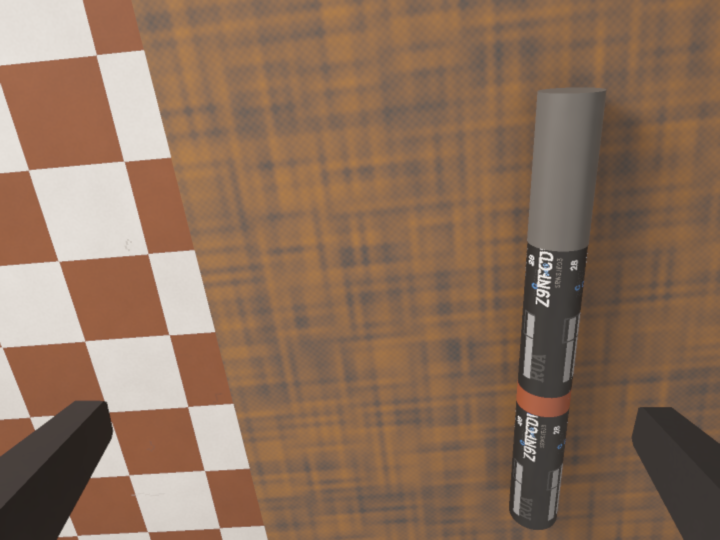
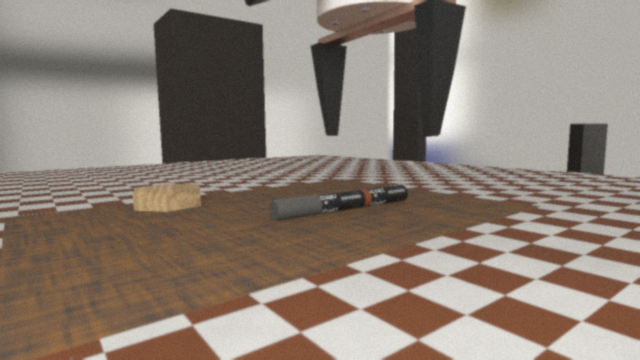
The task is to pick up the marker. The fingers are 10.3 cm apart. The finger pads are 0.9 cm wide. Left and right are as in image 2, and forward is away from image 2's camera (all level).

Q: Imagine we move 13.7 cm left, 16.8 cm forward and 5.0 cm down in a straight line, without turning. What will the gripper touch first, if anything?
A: Nothing
